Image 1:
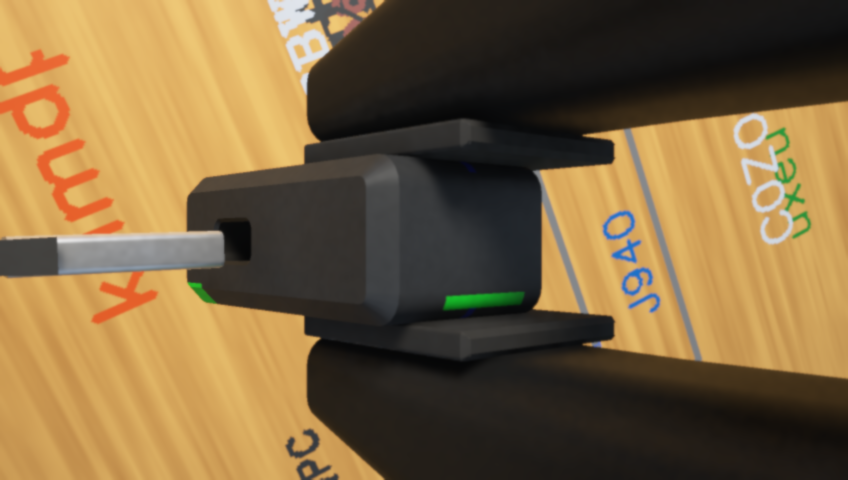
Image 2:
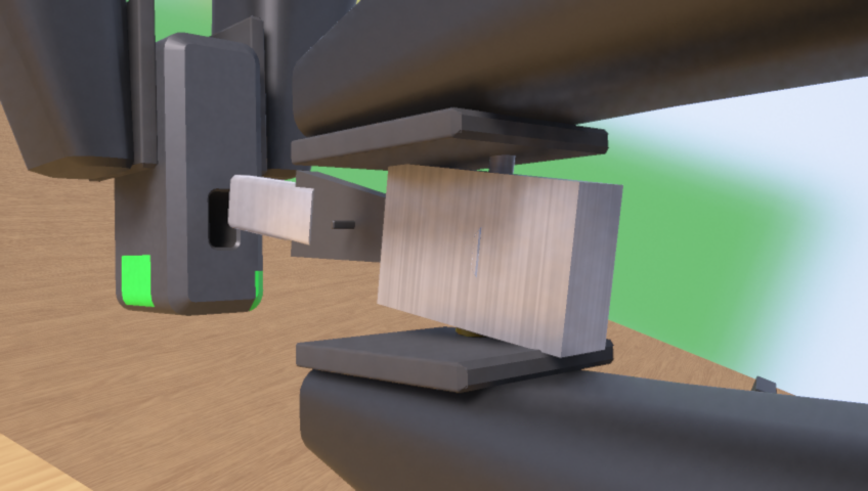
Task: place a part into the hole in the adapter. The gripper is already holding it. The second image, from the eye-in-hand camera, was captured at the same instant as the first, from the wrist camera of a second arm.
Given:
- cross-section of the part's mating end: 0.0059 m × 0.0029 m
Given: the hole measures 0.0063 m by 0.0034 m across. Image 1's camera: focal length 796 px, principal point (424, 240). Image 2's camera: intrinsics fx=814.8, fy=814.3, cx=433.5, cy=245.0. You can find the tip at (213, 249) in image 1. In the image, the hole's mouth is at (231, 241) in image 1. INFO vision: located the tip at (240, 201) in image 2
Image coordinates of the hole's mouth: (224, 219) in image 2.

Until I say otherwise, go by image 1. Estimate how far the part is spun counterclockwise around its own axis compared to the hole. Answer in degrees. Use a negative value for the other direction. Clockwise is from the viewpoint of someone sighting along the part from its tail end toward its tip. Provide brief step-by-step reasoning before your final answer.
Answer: Across its tip, its midline runs from (213, 231) to (214, 266)
Matched to the hole, that would run from (213, 231) to (214, 266)
So it's rolled about 0°
So: 0
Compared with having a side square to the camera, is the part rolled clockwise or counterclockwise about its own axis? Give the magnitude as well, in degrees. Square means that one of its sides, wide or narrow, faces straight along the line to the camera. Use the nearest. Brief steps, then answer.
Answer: Across its tip, its midline runs from (213, 231) to (214, 266)
Square to the camera, that would run from (212, 231) to (214, 266)
So it's rolled about 1° clockwise
So: clockwise, 1°
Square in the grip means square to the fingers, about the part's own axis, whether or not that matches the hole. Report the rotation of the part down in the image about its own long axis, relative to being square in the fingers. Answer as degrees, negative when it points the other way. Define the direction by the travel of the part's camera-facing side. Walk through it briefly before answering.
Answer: Across its tip, its midline runs from (213, 231) to (214, 266)
Square in the fingers, that would run from (213, 231) to (214, 266)
So it's rolled about 0°
So: 0
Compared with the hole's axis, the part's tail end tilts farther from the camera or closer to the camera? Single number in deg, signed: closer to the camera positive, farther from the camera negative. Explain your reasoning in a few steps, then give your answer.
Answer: If it were straight, the part would be seen about 64° from end-on
It's seen about 73° from end-on
Its tail end leans 73 - 64 = 9° farther from the camera, so its tip points closer to the camera
So: -9
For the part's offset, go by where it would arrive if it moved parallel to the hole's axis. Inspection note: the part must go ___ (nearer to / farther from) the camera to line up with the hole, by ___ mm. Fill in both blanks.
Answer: Farther from, 1.9 mm
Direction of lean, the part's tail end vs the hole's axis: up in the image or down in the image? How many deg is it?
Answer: down, 2°
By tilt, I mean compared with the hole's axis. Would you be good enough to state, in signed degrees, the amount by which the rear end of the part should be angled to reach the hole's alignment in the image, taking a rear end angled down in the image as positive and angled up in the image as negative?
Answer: -2°
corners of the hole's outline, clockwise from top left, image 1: (215, 222), (249, 220), (249, 261), (215, 260)
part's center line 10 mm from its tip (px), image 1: (81, 254)
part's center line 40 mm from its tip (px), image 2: (518, 255)
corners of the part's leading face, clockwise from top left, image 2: (230, 174), (253, 175), (250, 227), (227, 227)
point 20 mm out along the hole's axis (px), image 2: (327, 210)
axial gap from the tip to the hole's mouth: 2.6 mm
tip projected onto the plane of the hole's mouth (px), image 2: (229, 202)
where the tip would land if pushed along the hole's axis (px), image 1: (242, 248)
